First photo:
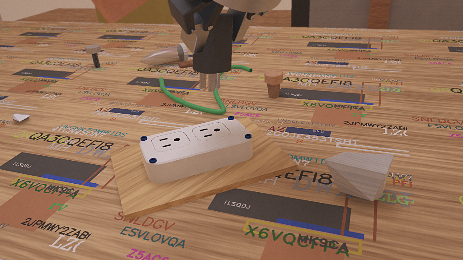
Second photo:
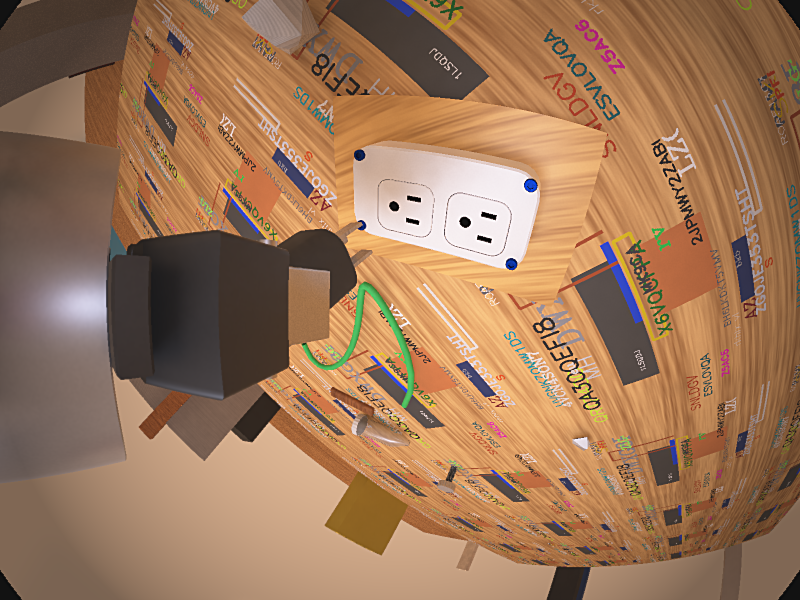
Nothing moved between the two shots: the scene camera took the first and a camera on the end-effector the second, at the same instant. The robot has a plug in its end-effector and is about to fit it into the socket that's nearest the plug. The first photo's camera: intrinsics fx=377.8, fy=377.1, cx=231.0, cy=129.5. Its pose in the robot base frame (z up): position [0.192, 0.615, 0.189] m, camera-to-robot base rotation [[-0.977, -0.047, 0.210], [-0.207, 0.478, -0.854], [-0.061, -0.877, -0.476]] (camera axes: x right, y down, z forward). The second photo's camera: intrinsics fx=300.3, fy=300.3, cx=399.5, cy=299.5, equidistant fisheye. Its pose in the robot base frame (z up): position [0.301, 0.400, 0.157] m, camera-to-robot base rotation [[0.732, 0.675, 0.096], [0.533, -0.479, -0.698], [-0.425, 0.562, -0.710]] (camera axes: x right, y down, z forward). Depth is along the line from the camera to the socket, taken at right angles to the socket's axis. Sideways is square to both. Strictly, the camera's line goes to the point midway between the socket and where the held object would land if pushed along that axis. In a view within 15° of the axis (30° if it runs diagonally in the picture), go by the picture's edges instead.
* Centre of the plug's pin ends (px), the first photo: [211, 89]
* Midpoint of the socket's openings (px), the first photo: [211, 131]
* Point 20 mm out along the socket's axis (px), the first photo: [209, 112]
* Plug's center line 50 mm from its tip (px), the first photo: [212, 31]
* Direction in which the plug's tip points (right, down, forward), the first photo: [-0.03, 0.94, 0.35]
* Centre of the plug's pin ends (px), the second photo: [353, 237]
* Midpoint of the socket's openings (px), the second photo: [404, 208]
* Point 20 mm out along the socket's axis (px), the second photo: [386, 222]
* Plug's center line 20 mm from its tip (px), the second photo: [320, 262]
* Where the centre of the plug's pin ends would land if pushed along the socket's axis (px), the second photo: [396, 205]
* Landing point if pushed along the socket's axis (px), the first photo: [215, 130]
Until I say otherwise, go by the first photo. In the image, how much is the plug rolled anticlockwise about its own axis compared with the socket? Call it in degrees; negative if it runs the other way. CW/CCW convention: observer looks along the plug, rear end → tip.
19
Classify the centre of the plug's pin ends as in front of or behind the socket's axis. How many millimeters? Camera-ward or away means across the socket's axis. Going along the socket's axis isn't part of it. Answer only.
Behind, 0.6 mm
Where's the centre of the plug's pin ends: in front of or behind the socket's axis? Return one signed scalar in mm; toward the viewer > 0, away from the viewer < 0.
-0.6
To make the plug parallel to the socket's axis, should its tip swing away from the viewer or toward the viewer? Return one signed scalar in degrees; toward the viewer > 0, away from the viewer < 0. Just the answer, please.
-8
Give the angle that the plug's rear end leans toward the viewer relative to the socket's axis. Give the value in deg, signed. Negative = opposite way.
-8
